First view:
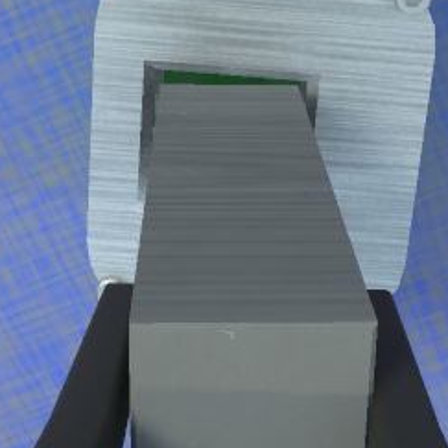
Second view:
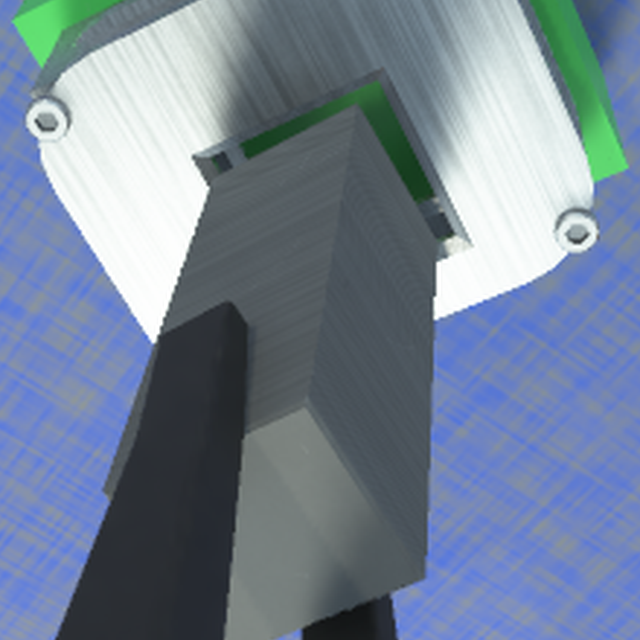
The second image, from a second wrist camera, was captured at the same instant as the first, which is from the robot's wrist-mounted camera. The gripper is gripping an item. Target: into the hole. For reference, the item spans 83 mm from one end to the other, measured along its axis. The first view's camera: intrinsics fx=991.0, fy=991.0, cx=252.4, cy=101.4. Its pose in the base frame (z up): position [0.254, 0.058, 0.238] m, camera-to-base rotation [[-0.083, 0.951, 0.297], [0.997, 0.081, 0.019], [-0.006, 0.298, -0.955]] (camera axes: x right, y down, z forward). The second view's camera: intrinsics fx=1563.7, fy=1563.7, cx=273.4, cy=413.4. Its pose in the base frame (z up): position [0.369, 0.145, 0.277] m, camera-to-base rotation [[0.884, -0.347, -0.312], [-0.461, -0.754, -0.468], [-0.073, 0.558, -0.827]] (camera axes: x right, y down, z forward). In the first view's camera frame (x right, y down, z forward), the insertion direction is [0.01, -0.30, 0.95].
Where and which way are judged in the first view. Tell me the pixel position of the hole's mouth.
[225, 149]

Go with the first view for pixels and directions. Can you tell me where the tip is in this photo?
[228, 148]

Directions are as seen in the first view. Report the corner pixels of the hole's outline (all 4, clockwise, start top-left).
[154, 71], [308, 84], [293, 224], [147, 212]

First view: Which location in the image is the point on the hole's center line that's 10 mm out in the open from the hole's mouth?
[224, 169]

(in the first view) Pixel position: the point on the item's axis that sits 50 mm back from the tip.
[238, 278]

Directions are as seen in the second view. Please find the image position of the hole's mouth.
[333, 201]

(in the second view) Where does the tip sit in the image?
[325, 208]

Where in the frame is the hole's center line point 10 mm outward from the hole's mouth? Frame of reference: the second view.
[330, 233]

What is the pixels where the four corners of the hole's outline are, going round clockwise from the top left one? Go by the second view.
[208, 161], [377, 84], [456, 241], [293, 308]

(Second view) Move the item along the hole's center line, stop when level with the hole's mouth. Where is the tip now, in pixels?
[326, 202]

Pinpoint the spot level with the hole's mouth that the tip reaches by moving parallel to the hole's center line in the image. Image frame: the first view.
[228, 144]

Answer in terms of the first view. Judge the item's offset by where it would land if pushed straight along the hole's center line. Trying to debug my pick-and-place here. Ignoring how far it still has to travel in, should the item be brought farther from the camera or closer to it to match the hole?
Farther

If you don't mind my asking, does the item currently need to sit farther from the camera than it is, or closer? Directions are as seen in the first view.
farther

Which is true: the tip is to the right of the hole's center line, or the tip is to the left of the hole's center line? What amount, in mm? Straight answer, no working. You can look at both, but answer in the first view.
0 mm

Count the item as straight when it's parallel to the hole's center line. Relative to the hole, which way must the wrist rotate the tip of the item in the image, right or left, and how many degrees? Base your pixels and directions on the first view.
Right, 3 degrees

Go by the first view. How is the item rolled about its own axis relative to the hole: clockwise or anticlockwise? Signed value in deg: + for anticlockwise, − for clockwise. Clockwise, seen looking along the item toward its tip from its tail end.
3

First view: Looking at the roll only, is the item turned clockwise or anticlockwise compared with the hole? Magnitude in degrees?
anticlockwise, 3 degrees

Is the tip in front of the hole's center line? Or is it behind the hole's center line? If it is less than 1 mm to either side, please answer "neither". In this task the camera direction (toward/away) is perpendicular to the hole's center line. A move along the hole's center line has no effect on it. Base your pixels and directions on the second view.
neither

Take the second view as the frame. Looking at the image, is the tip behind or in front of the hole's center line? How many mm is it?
0 mm

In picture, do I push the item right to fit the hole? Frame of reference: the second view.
Yes

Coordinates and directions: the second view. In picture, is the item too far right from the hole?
No
